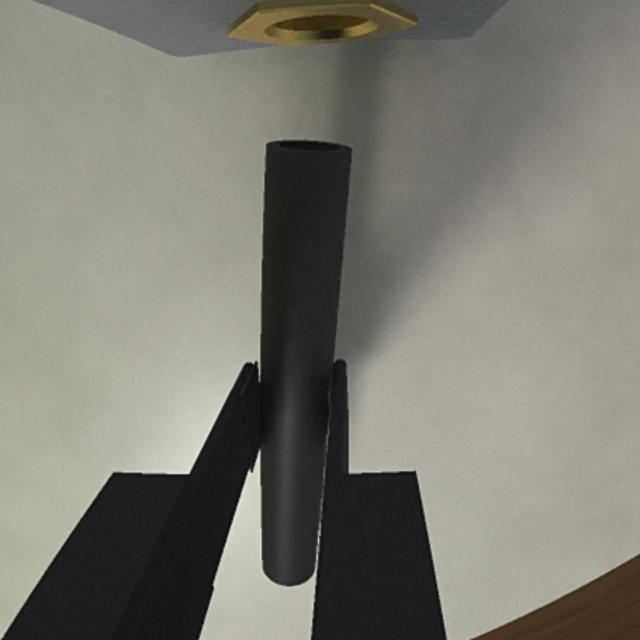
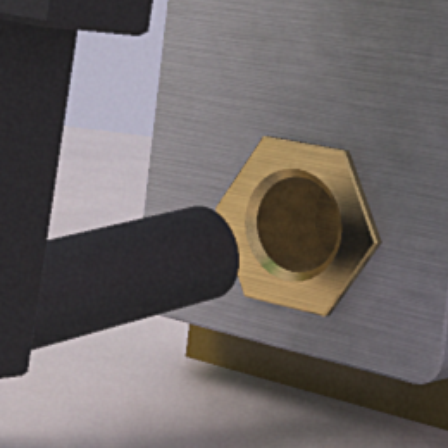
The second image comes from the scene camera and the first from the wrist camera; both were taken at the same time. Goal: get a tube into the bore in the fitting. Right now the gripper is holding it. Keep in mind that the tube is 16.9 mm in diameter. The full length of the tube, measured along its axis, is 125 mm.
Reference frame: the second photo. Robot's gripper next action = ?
Tilt the tube's tail end 6 degrees up in the image and 10 degrees closer to the camera, pivoting on its tip. Shift the tube 3.4 mm up in the image and 4.9 mm closer to the camera. Then push it straight in.
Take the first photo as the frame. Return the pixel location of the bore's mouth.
[321, 28]
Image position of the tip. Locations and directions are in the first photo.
[309, 145]
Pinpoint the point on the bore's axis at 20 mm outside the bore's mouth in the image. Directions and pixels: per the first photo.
[326, 131]
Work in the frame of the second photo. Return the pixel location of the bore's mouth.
[292, 225]
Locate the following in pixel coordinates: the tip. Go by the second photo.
[204, 252]
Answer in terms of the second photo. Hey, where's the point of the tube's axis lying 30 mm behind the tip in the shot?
[82, 283]
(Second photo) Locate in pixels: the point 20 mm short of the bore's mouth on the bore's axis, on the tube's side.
[232, 230]
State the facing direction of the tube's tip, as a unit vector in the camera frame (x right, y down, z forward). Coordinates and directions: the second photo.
[0.75, -0.10, 0.66]
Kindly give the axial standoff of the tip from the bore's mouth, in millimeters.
22.5 mm
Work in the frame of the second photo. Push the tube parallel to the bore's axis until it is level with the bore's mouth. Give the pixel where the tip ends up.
[272, 245]
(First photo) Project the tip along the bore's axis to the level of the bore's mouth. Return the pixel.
[303, 34]
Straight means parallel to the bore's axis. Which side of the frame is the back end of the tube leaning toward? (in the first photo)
Left
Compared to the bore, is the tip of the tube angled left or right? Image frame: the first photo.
Right.
